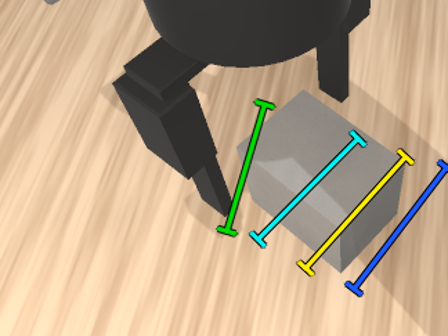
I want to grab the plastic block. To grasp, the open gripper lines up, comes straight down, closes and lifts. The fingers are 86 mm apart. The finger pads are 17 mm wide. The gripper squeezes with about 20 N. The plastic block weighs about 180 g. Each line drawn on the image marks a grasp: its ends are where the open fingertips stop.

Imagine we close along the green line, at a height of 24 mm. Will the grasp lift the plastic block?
No.
